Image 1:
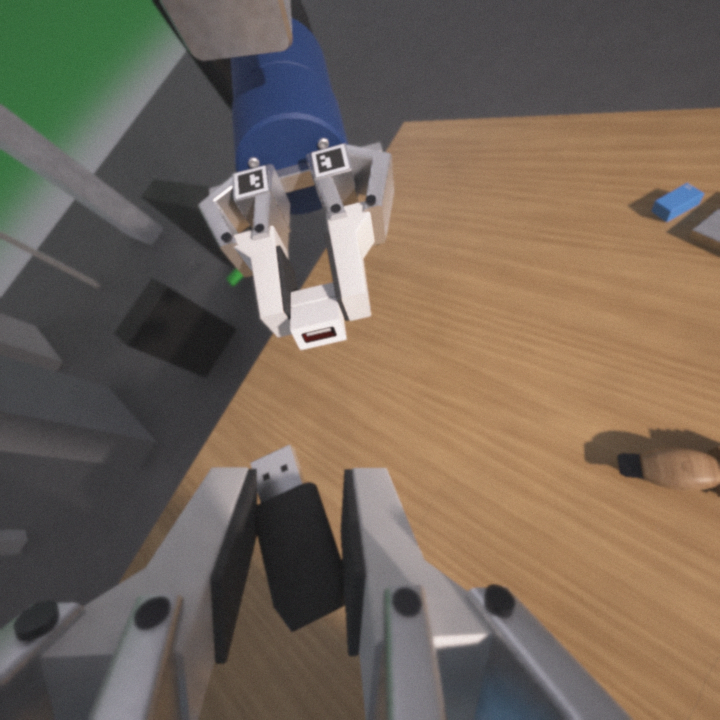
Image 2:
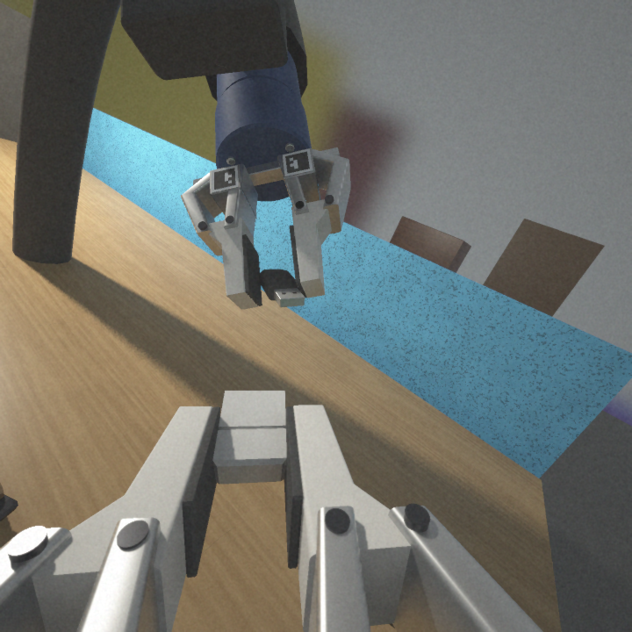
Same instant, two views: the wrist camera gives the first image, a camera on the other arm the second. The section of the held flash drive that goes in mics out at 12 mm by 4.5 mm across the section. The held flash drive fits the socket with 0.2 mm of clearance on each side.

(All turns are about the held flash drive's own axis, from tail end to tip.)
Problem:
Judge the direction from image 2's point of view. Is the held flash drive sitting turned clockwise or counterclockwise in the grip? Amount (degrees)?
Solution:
Clockwise, 17°

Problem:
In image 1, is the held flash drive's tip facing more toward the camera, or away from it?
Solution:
Away
